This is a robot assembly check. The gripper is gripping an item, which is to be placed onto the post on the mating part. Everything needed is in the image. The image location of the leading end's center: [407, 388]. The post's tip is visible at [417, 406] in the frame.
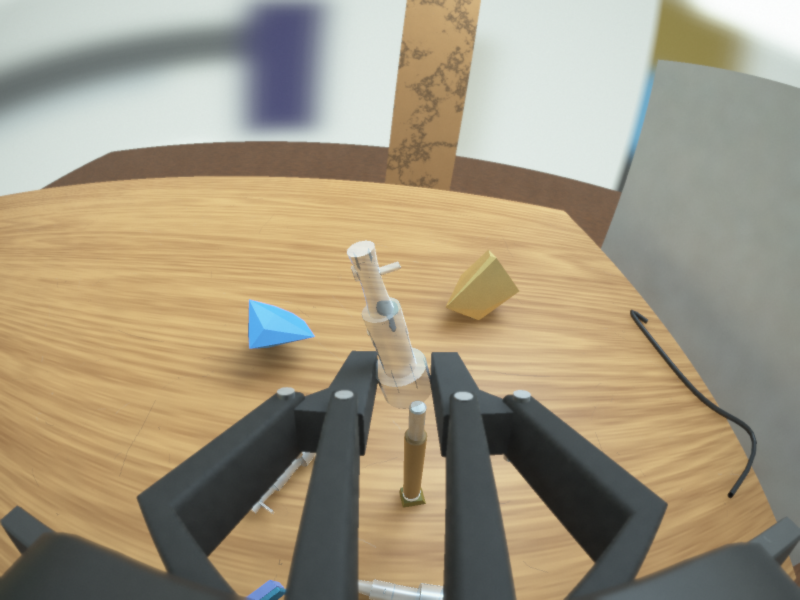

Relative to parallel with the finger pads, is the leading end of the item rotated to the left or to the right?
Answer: Right
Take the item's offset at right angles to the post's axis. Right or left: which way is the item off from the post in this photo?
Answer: It's off to the left.
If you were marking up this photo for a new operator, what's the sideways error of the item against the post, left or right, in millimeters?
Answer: Left, 4 mm
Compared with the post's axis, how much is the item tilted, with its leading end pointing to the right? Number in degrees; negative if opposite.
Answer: 13
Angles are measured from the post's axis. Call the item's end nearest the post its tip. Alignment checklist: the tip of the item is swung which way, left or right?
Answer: right
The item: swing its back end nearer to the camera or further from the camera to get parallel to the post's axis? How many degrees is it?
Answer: 1° nearer
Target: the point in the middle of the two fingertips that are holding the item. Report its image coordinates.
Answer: [404, 368]
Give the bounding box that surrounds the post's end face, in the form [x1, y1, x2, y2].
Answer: [410, 400, 424, 412]
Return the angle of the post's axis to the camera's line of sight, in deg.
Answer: 35
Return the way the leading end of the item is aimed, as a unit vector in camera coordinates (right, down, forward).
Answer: [0.23, 0.79, 0.58]
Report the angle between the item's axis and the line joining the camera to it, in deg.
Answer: 41
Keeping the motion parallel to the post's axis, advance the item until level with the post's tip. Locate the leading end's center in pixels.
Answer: [407, 407]
